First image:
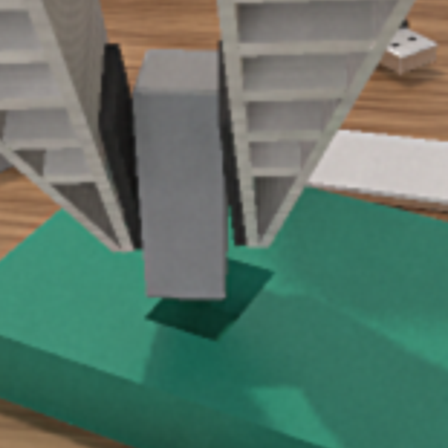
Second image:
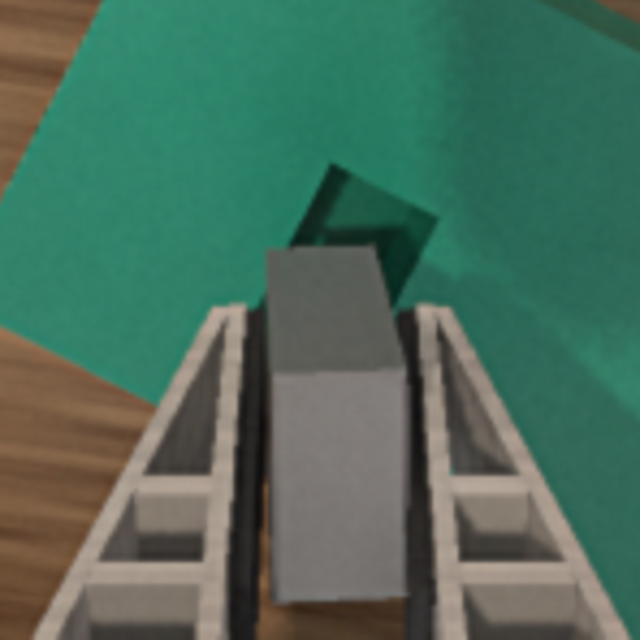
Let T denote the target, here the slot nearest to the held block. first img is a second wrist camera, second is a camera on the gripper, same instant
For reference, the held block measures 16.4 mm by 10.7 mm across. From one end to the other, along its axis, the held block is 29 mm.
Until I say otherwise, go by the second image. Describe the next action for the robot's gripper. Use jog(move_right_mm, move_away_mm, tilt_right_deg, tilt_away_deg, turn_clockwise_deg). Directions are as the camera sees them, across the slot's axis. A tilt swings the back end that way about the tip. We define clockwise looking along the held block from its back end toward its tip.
jog(2.7, -2.7, -3, 8, 27)
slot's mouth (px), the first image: x=211, y=294
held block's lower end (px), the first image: x=189, y=271
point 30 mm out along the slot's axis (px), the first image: x=195, y=113
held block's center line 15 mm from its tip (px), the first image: x=185, y=174
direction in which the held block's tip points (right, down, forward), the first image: [-0.04, 0.81, 0.58]
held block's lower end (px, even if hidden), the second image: x=319, y=333
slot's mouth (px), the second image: x=344, y=269
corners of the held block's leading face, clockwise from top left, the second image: x=270, y=252, x=367, y=249, x=369, y=414, x=270, y=418
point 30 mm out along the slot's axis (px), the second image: x=354, y=456
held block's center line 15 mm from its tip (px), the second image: x=329, y=403
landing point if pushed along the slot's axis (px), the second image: x=319, y=297
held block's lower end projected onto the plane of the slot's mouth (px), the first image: x=193, y=306
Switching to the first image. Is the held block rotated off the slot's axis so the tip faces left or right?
left
